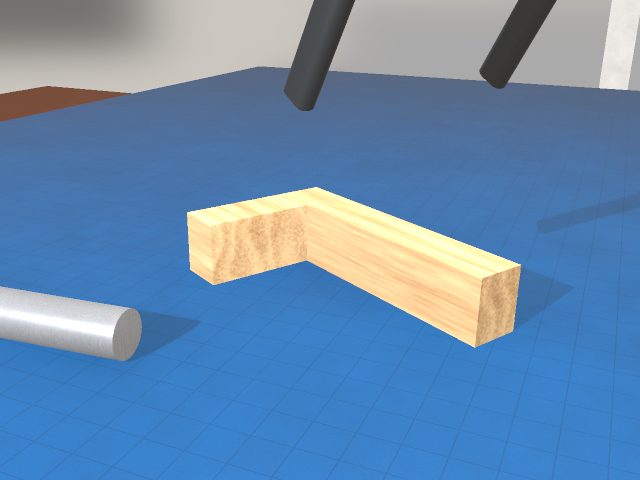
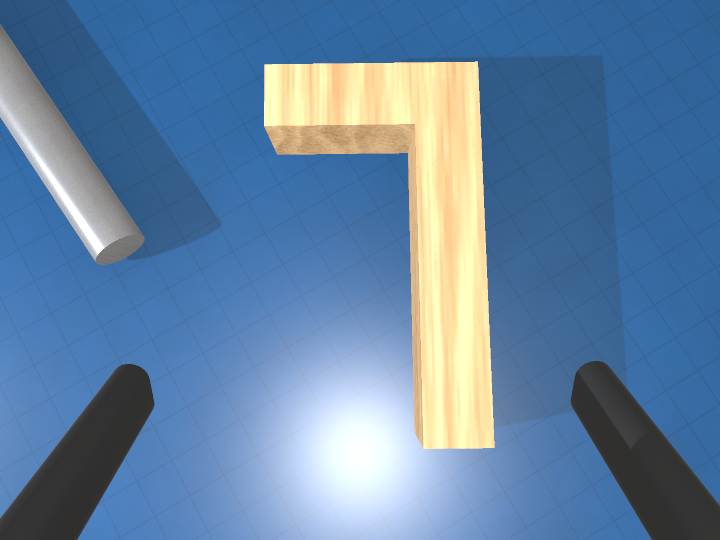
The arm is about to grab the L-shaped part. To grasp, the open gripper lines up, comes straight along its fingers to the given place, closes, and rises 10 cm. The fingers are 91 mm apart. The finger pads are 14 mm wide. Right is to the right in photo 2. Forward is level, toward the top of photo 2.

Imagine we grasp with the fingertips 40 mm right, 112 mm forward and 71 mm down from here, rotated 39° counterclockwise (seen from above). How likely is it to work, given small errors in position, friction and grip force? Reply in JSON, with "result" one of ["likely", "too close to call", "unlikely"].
{"result": "unlikely"}
